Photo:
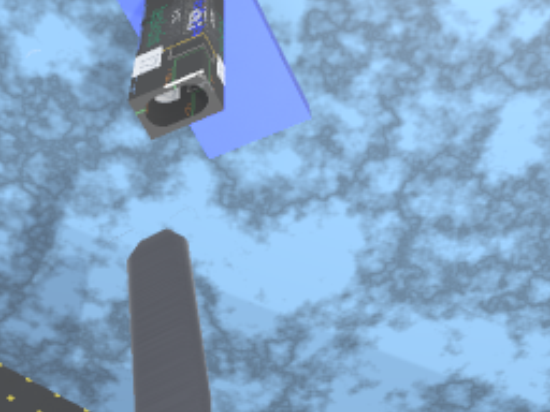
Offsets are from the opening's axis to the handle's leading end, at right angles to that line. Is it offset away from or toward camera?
Away
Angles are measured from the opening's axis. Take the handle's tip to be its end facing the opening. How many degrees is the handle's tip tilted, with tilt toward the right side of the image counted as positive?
-7°
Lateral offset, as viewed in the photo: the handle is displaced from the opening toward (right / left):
Left
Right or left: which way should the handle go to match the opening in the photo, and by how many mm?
Right, 2 mm
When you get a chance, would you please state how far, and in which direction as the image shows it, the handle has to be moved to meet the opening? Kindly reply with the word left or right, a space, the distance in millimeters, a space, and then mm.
right 2 mm
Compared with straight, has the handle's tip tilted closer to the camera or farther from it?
Farther from the camera.
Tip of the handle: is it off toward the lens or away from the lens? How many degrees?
Away from the lens, 2°
